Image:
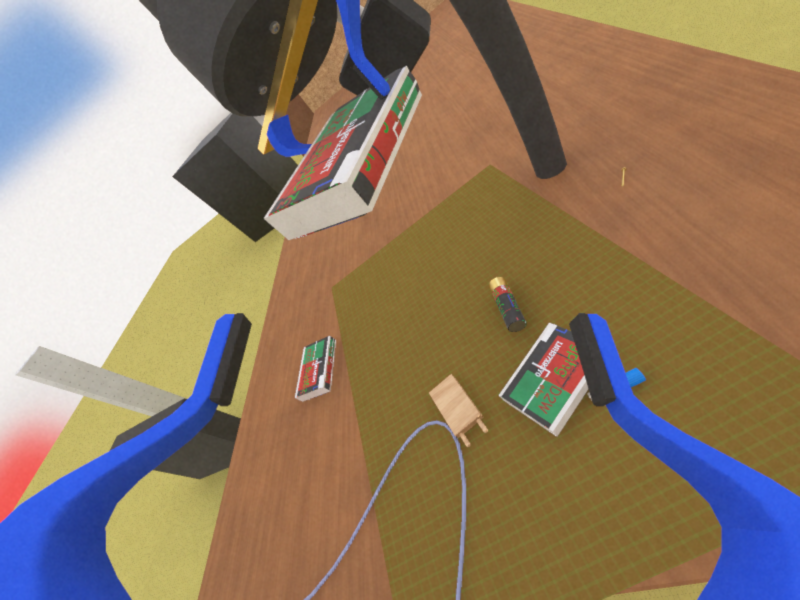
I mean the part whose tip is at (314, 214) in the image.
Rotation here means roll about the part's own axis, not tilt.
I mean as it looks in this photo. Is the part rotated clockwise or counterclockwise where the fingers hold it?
clockwise
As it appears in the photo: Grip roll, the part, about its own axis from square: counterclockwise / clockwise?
clockwise
